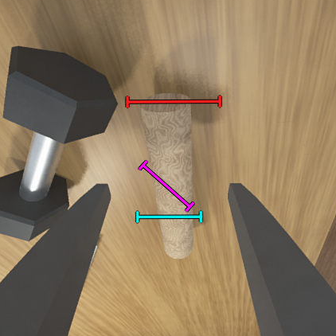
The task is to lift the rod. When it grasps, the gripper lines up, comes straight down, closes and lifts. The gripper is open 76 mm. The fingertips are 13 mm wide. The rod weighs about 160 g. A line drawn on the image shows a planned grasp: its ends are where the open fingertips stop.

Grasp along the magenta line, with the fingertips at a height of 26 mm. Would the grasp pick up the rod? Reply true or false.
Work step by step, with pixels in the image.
Open fingertips: [143, 165] and [189, 206]
Way in: a finger hits the rod at [186, 216].
Answer: false
